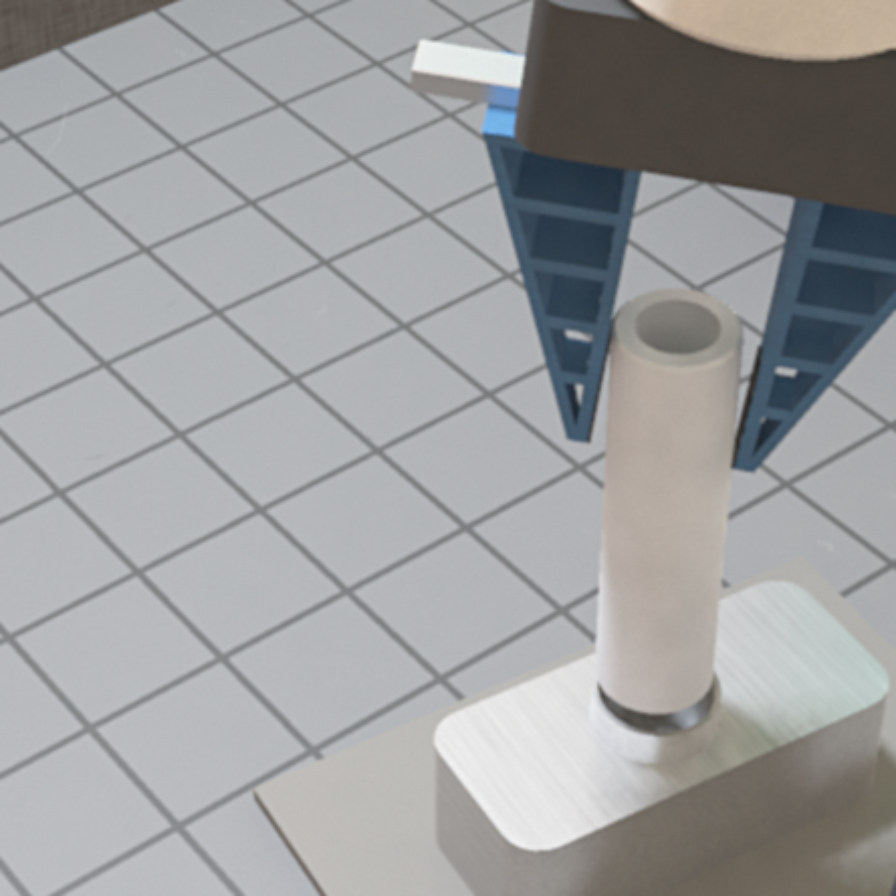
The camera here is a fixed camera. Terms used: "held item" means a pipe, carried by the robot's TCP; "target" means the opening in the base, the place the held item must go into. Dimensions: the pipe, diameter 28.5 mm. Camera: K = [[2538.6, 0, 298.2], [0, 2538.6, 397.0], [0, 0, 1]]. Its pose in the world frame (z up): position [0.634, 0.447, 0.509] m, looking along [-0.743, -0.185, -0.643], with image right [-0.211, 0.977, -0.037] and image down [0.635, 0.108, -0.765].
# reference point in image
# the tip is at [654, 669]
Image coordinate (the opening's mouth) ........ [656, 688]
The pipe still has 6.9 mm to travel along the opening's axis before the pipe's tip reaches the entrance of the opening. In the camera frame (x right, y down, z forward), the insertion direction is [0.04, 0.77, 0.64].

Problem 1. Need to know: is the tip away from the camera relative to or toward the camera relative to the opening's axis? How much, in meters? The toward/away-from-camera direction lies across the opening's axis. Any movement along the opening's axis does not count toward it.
0.000 m
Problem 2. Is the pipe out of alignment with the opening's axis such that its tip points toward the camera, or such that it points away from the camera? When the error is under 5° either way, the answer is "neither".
neither
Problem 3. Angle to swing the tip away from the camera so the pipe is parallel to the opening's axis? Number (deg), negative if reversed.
-1
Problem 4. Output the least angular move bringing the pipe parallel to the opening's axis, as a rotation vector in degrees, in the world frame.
[0, -1, 0]
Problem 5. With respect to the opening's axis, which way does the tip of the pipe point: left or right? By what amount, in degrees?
0°
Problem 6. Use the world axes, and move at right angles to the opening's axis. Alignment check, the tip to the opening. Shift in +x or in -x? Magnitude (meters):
0.000 m
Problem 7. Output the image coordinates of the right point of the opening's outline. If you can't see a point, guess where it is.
[715, 693]
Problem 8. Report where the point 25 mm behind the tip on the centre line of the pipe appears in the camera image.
[659, 597]
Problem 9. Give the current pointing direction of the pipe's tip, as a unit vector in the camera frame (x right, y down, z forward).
[0.04, 0.76, 0.65]
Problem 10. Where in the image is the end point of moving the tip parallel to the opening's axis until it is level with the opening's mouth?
[652, 689]
